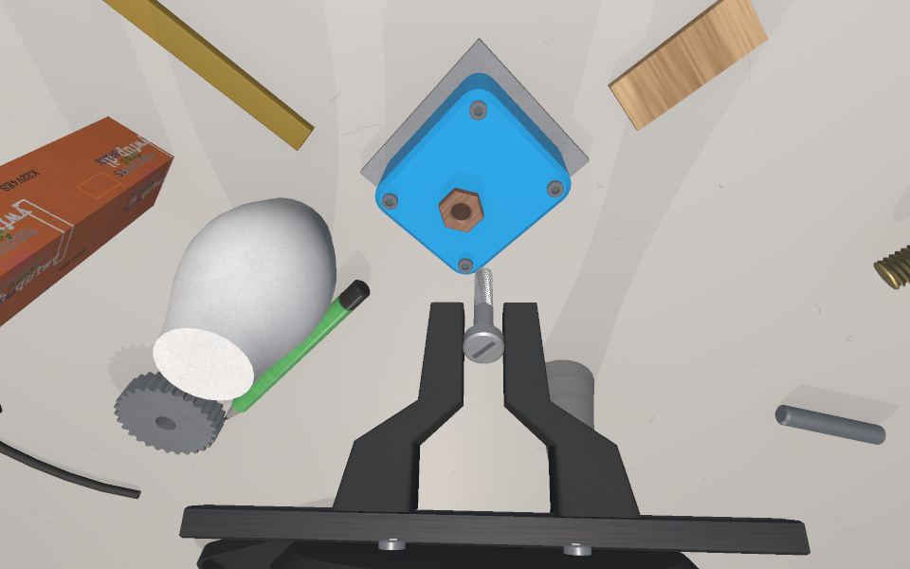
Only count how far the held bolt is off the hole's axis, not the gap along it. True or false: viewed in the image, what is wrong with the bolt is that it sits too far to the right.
True
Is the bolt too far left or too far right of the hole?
right
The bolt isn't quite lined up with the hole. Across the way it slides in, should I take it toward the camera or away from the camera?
toward
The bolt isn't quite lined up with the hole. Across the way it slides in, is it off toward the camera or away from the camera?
away
